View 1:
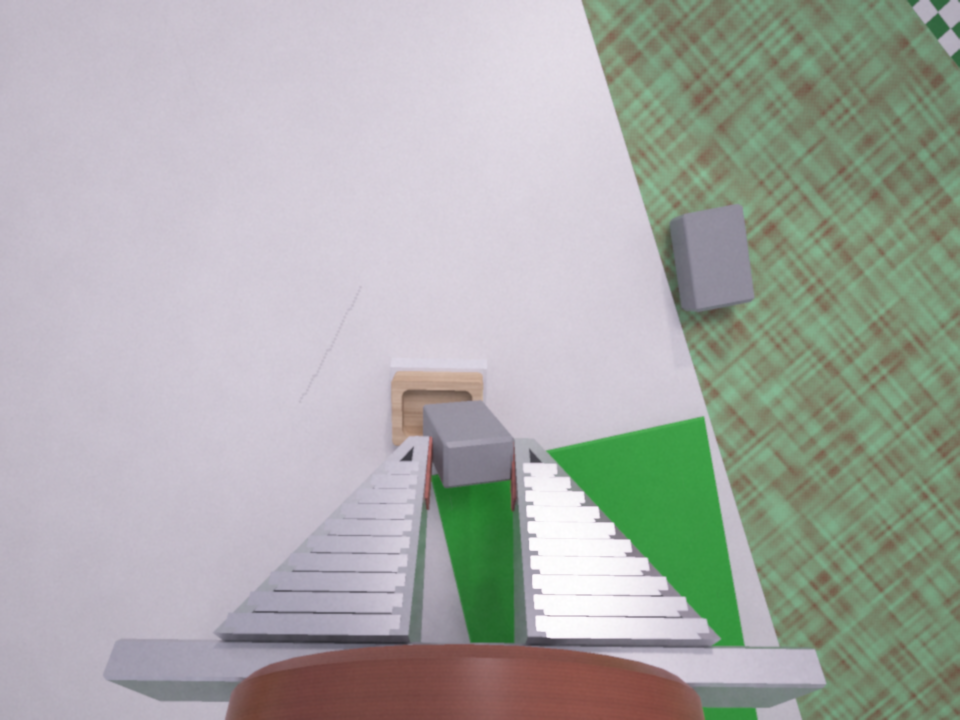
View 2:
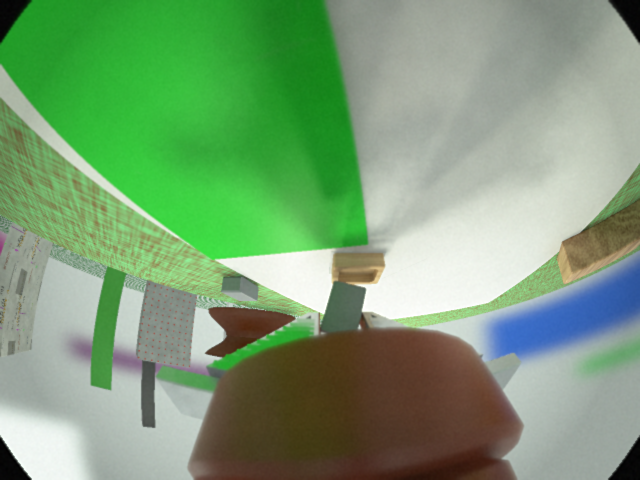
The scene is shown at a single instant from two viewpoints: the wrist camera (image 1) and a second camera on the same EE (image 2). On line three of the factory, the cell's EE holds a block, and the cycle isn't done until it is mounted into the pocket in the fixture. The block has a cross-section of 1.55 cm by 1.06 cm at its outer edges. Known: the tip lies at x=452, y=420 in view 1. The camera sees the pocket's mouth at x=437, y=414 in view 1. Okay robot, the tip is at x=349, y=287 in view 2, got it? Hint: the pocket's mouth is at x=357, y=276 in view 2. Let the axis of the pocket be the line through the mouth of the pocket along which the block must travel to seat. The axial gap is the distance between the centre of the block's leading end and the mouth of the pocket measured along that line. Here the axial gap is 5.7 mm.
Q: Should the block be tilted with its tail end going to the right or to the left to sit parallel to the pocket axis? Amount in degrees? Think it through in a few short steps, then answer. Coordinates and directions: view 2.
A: Tip at x=349, y=287
20 mm back along its center line: x=339, y=327
If it were straight, that would be at x=351, y=328
The difference has a component of 12.4 px to the left
At about 2.3 px/mm, that's 12.4 / 2.3 = 5.4 mm
Its tail end leans asin(5.4 / 20) = 16° that way, so its tip points to the right
Answer: right, 16°

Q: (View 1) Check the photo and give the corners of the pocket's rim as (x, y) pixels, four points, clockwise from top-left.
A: x=401, y=389, x=472, y=390, x=471, y=438, x=402, y=437

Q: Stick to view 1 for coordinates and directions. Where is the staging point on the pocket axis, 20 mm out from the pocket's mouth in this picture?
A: x=431, y=446

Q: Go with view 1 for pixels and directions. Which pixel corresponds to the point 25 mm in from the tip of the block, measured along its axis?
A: x=479, y=463

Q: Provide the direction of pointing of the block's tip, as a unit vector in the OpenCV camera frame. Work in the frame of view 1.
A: [-0.28, -0.26, 0.92]

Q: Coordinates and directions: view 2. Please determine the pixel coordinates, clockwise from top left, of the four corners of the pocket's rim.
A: x=339, y=269, x=379, y=268, x=373, y=282, x=337, y=282

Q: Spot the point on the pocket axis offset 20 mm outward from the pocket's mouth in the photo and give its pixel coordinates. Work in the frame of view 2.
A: x=361, y=315

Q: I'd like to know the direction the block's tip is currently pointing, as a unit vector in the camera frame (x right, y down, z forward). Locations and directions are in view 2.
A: [0.27, -0.78, 0.57]

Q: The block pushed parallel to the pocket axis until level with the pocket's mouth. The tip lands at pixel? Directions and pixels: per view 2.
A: x=348, y=277

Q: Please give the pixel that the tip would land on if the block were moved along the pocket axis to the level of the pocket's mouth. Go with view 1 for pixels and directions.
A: x=453, y=412

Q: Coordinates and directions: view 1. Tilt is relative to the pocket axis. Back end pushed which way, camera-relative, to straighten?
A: Away from the camera.

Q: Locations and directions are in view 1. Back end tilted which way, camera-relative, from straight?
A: Toward the camera.
